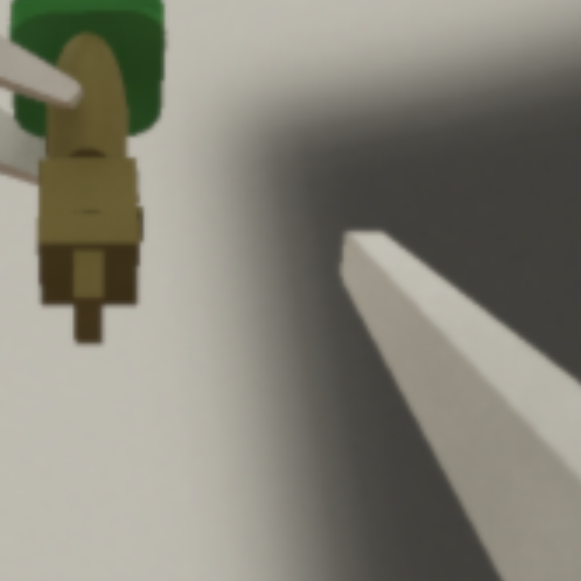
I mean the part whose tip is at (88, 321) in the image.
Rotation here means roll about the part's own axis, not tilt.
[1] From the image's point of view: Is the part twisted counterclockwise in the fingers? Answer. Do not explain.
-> No
